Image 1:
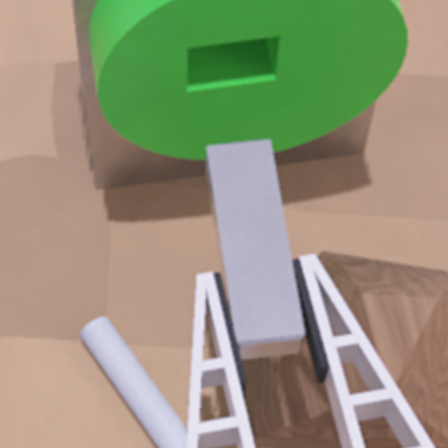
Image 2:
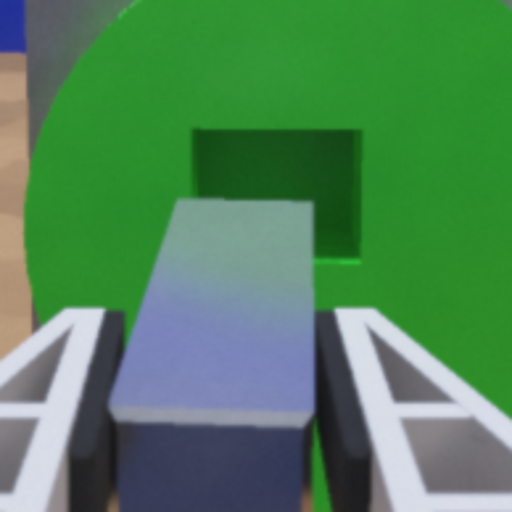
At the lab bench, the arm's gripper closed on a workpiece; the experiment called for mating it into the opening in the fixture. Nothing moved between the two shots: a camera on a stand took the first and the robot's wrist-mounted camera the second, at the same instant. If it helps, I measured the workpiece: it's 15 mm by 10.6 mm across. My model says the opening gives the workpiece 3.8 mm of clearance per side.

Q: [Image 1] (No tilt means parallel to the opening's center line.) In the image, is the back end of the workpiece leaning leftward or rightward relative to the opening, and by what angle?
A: Leftward, 3°

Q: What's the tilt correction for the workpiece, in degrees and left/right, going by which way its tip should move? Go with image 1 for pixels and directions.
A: 3° left

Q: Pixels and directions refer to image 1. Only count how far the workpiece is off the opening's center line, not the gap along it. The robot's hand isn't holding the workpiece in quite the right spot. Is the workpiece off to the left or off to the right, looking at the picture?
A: It's off to the left.

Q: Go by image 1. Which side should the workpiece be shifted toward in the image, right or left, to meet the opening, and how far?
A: Right, 3.4 mm

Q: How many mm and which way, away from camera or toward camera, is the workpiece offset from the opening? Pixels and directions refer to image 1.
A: 1.9 mm toward the camera.

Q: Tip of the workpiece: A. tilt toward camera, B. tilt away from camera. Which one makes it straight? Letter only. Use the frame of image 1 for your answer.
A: B

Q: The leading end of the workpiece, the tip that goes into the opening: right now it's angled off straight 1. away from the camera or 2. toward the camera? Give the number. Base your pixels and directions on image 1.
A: 2
